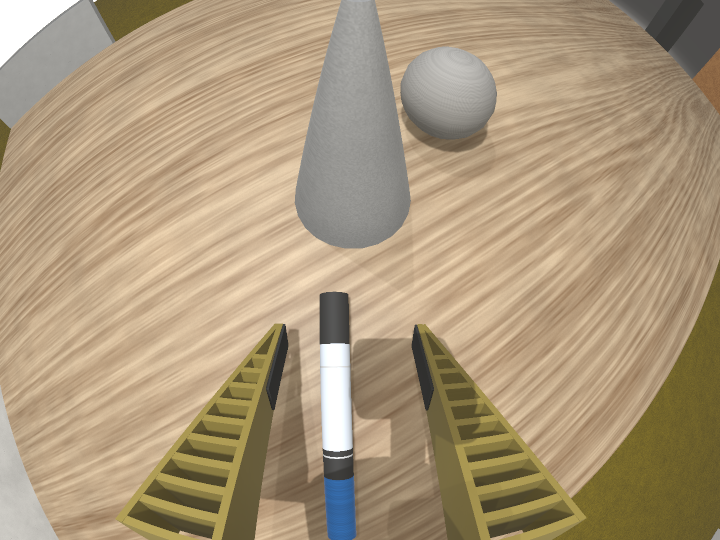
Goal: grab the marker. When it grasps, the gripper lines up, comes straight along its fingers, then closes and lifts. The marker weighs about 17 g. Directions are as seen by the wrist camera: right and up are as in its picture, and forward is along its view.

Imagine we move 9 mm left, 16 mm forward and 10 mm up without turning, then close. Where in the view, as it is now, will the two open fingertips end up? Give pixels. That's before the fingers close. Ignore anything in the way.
(277, 311) and (391, 312)

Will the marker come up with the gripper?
Yes.

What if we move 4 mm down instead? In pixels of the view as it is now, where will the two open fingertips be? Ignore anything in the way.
(287, 342) and (413, 342)

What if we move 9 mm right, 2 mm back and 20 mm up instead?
(303, 295) and (431, 296)
